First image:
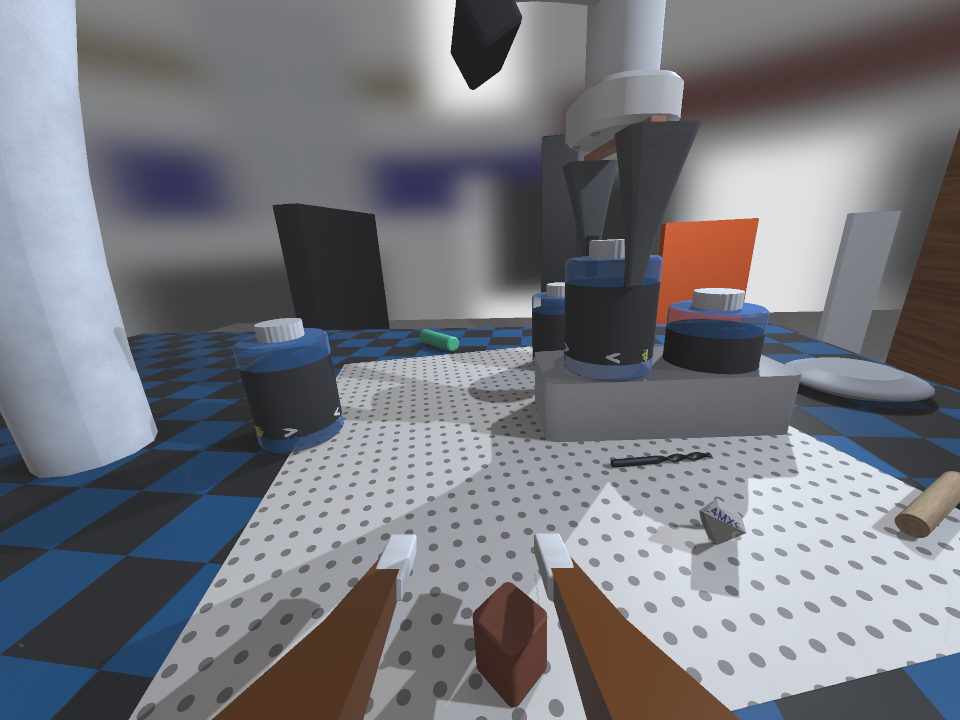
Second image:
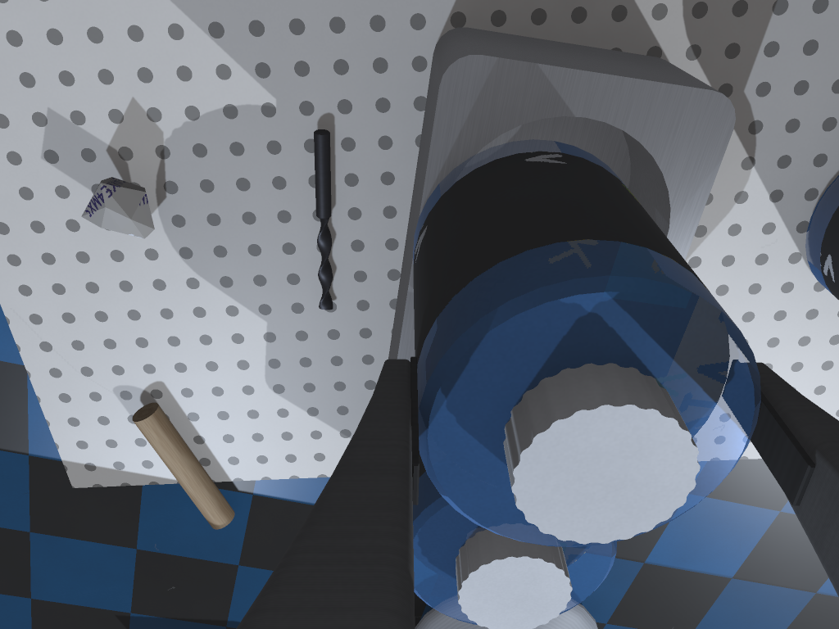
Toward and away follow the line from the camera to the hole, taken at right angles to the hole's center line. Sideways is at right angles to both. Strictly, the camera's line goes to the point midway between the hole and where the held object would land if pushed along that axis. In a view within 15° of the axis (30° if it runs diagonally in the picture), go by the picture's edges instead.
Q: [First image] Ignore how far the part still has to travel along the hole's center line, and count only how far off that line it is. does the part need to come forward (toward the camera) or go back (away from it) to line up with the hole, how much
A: back, 6 mm

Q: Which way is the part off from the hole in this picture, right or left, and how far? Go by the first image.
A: Right, 8 mm
